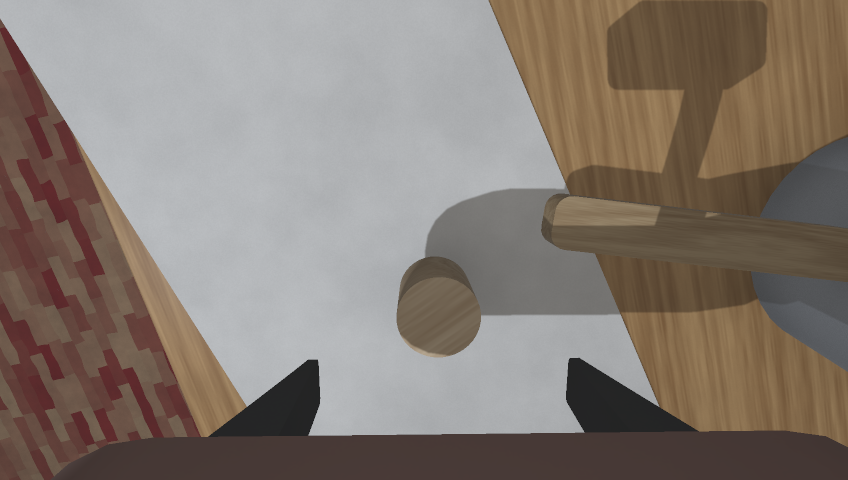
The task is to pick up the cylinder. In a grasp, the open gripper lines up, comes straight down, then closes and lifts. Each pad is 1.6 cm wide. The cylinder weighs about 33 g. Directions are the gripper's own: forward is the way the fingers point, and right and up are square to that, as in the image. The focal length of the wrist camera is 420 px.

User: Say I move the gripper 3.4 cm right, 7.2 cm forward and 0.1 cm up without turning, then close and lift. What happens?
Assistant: A finger hits the cylinder on the way in.

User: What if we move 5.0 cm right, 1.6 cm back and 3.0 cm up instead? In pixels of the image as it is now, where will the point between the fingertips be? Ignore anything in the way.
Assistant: (617, 312)

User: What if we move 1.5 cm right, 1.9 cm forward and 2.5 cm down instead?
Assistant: (477, 413)

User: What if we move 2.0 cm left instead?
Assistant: (385, 380)

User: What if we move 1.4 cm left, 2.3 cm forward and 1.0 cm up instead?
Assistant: (405, 326)

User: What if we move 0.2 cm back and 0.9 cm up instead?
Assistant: (444, 356)

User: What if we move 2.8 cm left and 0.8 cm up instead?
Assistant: (363, 359)
